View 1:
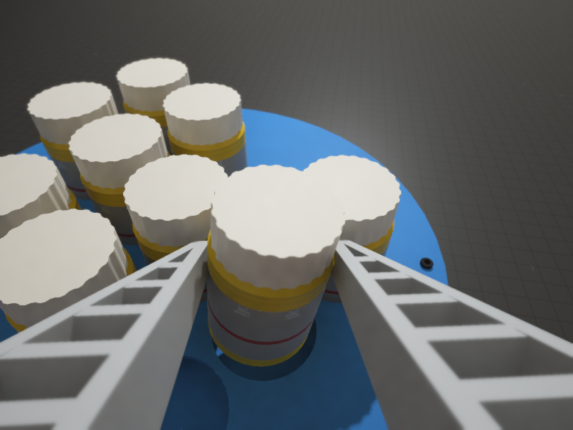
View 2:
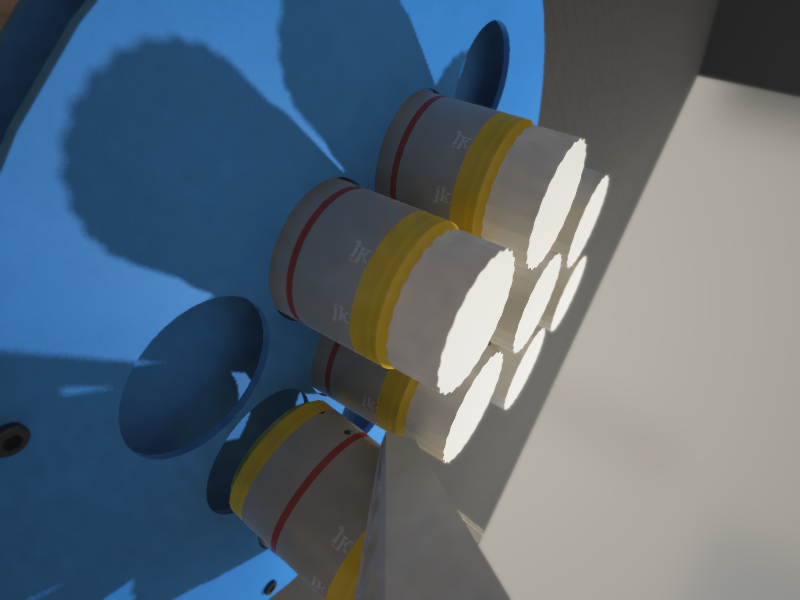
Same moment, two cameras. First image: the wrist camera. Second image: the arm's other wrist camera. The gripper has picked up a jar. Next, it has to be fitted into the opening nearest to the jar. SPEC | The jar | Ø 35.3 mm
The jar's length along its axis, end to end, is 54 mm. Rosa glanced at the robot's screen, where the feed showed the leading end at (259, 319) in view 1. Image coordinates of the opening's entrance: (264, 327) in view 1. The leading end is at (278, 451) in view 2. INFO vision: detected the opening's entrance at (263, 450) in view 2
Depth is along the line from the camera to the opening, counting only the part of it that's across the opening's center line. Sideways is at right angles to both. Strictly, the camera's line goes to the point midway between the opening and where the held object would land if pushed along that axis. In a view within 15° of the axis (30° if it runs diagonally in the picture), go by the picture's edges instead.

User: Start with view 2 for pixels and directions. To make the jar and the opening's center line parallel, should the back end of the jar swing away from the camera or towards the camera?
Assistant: towards
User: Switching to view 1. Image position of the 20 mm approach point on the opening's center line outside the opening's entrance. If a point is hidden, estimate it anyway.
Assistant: (262, 296)
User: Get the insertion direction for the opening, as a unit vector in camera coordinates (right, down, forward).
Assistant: [-0.02, 0.71, 0.70]
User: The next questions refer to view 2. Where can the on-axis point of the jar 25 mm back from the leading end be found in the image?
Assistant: (348, 512)
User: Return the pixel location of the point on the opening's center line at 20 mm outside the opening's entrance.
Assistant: (320, 491)
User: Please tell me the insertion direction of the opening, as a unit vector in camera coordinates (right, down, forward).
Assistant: [-0.83, -0.39, 0.40]
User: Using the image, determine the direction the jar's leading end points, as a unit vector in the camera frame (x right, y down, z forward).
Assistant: [-0.79, -0.51, 0.36]
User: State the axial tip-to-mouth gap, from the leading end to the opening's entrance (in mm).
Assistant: 3.9 mm
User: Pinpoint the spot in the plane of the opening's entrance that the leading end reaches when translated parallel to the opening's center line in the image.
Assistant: (267, 444)
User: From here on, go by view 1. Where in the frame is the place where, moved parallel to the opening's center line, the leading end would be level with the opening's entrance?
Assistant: (259, 324)
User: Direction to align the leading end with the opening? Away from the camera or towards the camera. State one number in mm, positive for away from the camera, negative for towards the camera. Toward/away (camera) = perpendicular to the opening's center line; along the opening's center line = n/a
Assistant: -1.2
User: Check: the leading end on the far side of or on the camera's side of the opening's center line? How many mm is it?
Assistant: far side, 1.2 mm
